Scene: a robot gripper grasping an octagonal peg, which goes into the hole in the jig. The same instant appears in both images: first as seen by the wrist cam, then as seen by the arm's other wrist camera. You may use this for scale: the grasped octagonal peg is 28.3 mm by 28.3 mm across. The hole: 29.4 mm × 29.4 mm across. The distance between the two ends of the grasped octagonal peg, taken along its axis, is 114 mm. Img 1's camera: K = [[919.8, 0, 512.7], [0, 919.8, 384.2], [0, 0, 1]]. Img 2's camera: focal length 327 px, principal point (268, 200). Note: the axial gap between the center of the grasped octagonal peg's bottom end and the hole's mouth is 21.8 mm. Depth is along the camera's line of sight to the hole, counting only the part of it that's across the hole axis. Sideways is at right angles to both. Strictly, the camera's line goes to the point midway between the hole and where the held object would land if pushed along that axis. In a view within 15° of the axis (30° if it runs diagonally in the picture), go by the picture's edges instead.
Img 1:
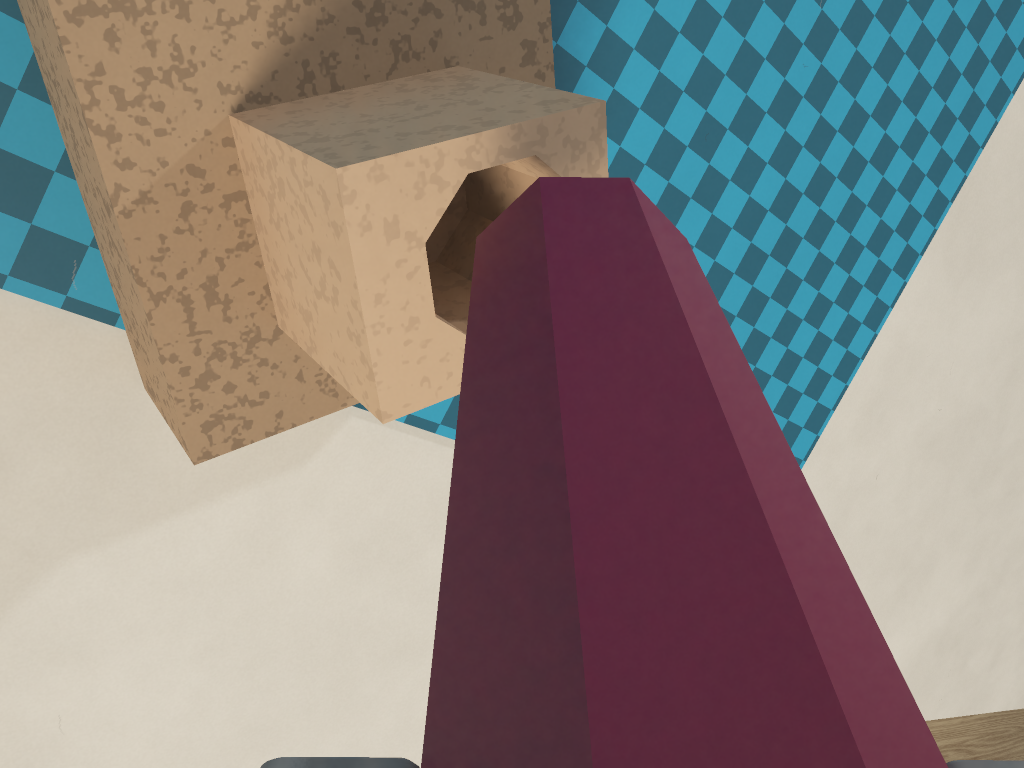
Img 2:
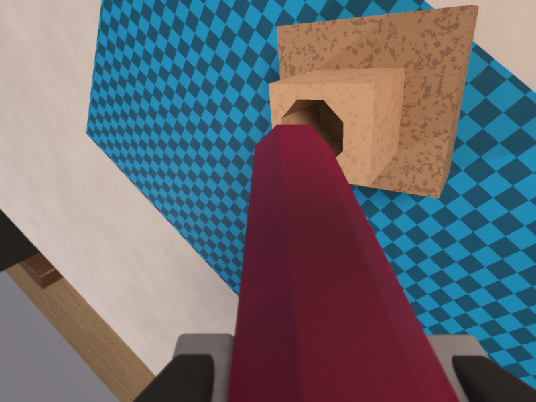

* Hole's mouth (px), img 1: (511, 254)
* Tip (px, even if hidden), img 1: (579, 276)
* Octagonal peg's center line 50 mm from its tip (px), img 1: (614, 482)
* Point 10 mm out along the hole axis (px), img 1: (547, 272)
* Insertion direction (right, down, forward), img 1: [-0.55, -0.38, 0.75]
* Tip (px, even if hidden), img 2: (291, 159)
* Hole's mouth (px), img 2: (310, 134)
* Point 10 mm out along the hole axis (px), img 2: (300, 141)
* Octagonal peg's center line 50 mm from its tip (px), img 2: (304, 232)
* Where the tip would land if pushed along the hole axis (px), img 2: (316, 143)
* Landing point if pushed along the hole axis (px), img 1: (495, 236)

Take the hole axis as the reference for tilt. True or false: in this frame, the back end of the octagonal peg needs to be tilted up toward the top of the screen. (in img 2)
True

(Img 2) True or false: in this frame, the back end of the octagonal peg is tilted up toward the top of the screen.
False

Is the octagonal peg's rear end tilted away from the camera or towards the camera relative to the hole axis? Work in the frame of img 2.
Towards

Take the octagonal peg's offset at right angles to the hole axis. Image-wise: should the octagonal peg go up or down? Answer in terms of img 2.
Up

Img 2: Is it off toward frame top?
No
